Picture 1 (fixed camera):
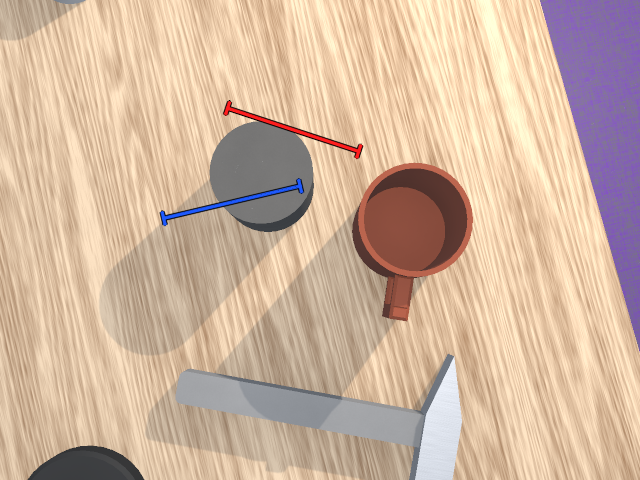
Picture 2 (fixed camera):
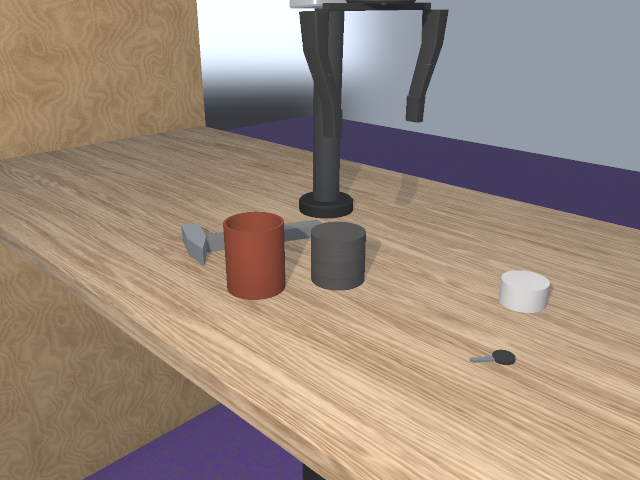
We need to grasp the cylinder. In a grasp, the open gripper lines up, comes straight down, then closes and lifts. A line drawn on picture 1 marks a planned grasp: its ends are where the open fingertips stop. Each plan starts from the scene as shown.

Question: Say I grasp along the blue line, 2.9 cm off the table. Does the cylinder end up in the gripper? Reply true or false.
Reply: false

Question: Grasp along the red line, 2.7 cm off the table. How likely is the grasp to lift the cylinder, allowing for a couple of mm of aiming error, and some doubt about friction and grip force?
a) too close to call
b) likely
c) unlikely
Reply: c
